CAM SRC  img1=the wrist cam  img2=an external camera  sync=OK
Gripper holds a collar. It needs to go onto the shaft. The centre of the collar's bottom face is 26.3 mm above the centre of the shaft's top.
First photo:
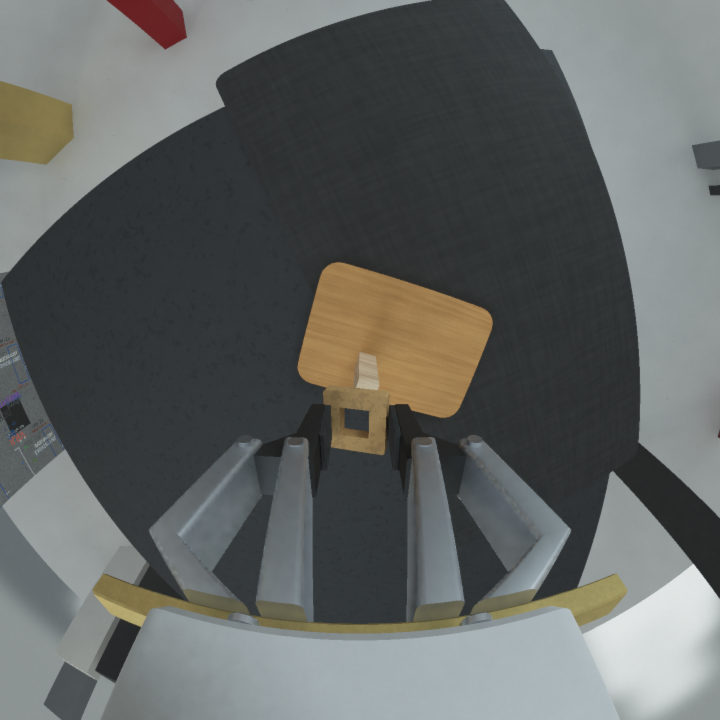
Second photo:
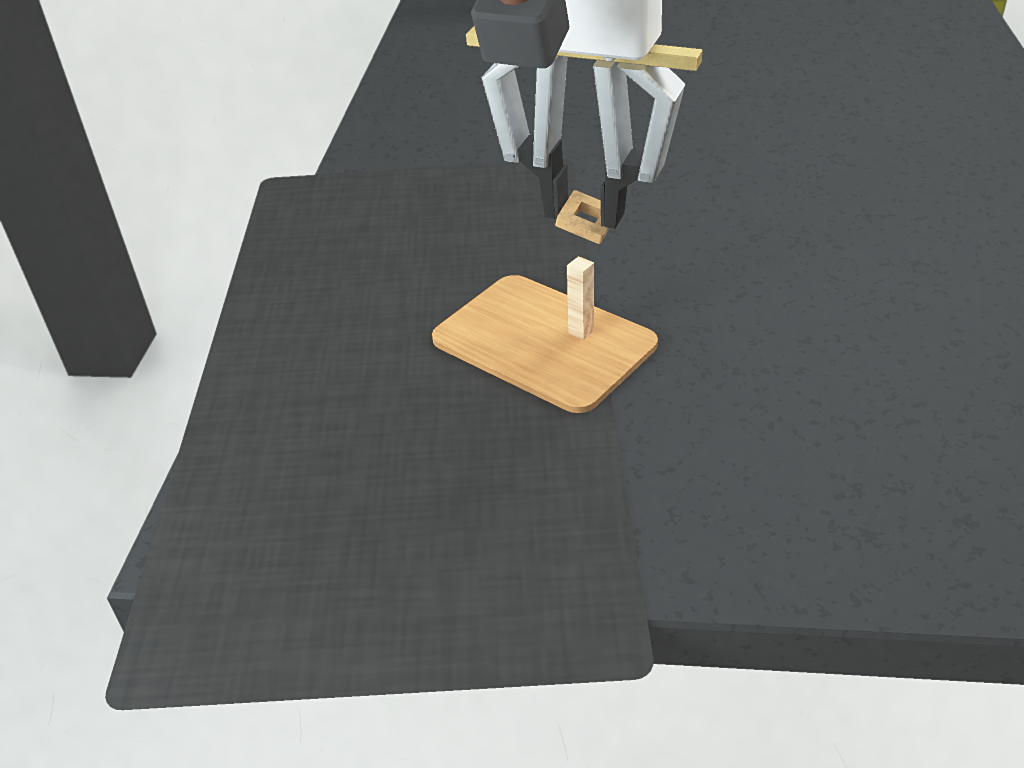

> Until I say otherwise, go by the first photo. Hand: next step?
Swing the collar's rear end 15° right and 4° farther from the camera, pivoting on its leading end. Twist it 16° clockwise, as seen from its rear end. Move the collar 3.2 mm right and 1.1 mm farther from the camera. Then push it straight on.
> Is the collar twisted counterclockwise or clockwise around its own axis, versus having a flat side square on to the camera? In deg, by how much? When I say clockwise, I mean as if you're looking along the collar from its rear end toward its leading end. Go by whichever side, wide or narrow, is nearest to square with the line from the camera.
31° counterclockwise
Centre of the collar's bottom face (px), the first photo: (358, 416)
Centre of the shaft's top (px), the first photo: (365, 391)
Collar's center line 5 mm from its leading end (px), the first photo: (354, 422)
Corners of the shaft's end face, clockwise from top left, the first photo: (358, 379), (379, 385), (373, 403), (352, 398)
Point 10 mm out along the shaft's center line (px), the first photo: (366, 401)
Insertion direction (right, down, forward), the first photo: [0.01, -0.32, 0.95]
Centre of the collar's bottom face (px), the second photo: (585, 221)
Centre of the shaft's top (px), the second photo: (580, 264)
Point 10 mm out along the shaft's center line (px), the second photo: (580, 247)
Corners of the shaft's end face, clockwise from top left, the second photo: (566, 265), (578, 256), (594, 262), (582, 271)
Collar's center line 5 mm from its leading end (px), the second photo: (587, 213)
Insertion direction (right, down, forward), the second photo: [0.05, 0.76, 0.65]
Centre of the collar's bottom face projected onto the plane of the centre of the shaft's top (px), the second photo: (585, 266)
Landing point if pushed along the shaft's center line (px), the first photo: (359, 389)
